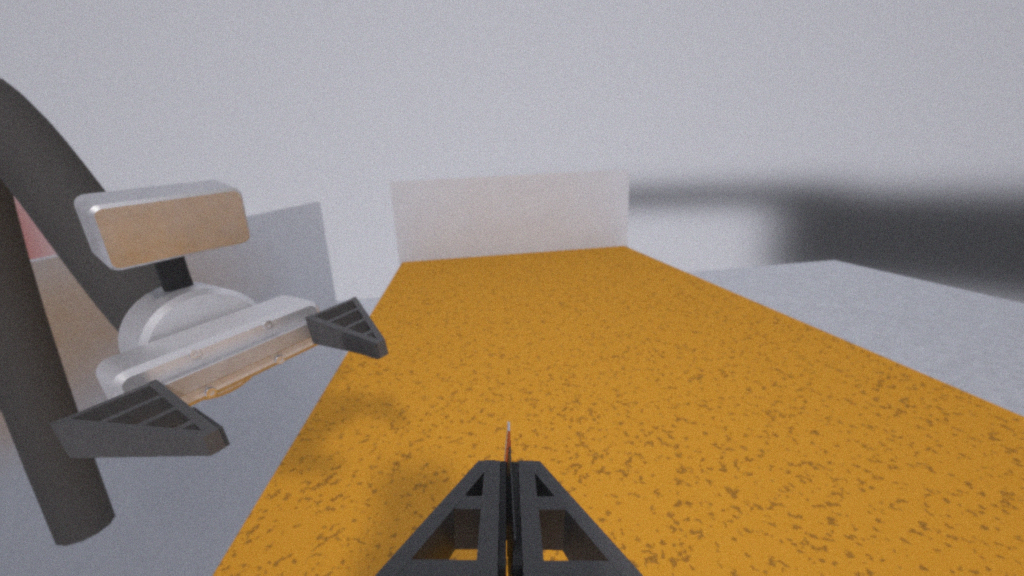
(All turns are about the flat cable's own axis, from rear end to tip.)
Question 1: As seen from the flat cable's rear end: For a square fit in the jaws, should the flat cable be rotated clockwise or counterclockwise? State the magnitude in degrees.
Counterclockwise, 4 degrees
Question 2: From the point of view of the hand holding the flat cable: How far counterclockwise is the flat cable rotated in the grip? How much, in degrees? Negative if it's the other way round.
-4
